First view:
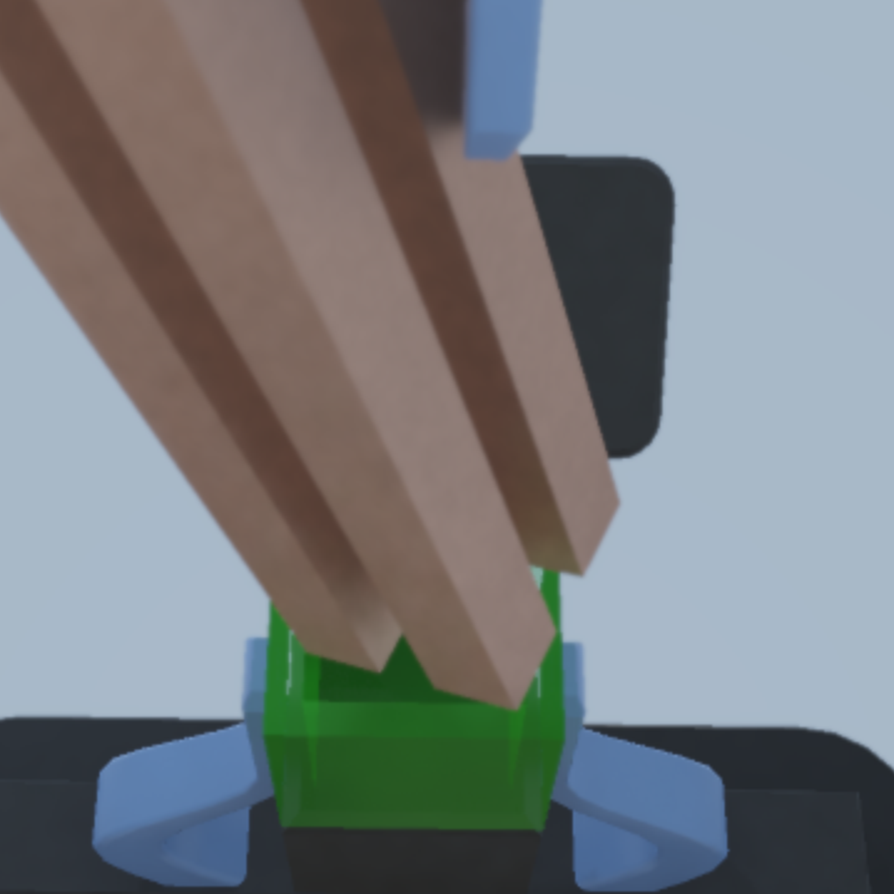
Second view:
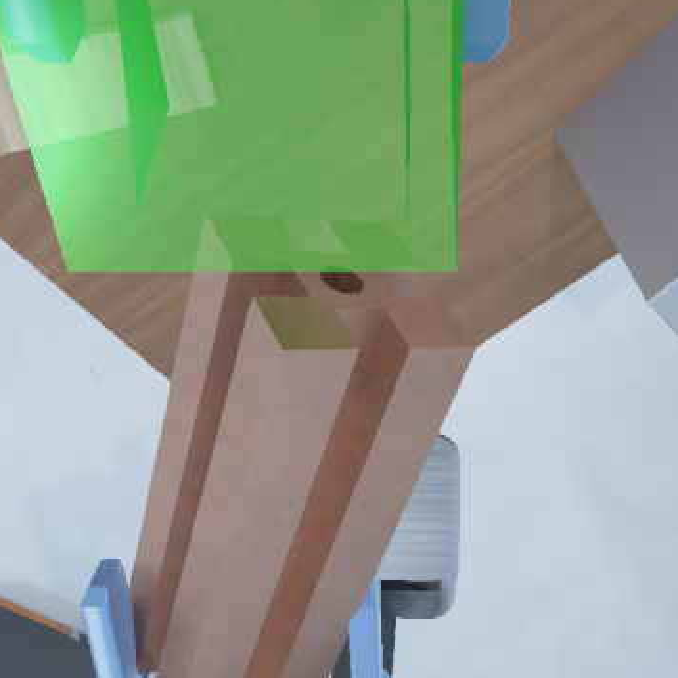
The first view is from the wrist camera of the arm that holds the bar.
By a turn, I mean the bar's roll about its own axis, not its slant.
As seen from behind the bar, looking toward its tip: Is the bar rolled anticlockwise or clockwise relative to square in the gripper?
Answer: clockwise
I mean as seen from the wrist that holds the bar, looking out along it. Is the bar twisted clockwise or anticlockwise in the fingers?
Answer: clockwise
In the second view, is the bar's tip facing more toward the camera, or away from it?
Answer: toward
